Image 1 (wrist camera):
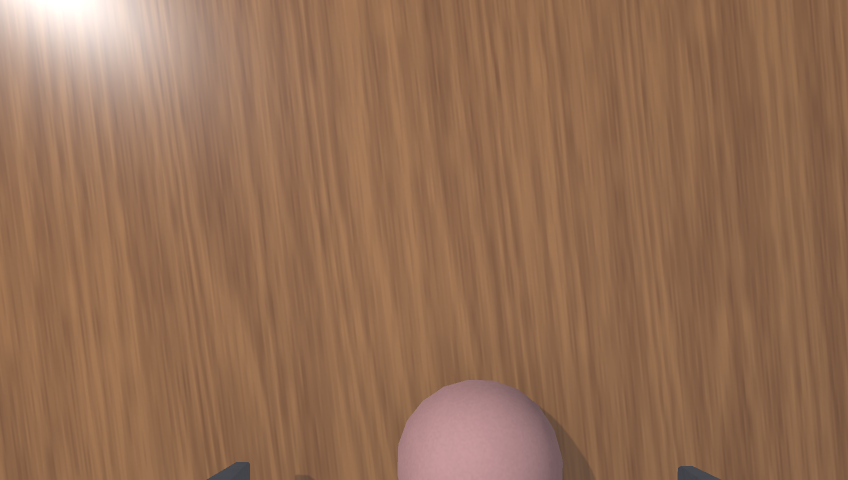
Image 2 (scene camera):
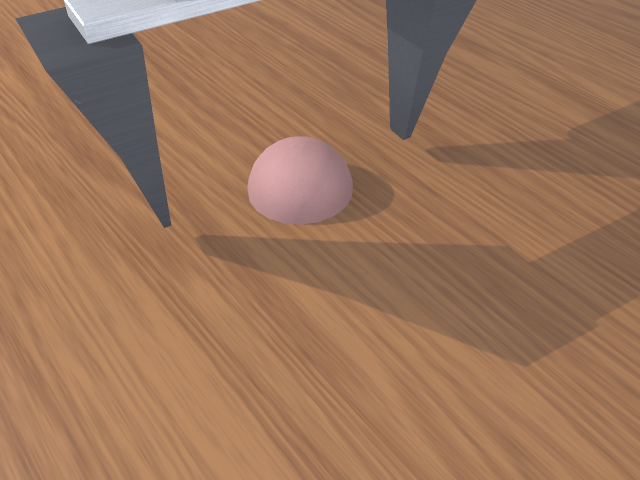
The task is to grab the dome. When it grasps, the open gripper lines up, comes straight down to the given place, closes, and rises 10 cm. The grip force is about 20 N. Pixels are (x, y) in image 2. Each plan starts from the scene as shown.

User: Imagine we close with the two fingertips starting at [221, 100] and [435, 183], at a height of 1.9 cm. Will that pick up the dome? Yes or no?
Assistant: No

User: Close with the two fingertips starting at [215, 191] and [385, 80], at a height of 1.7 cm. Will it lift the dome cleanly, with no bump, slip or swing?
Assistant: No.

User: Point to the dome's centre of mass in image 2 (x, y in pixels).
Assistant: [299, 173]
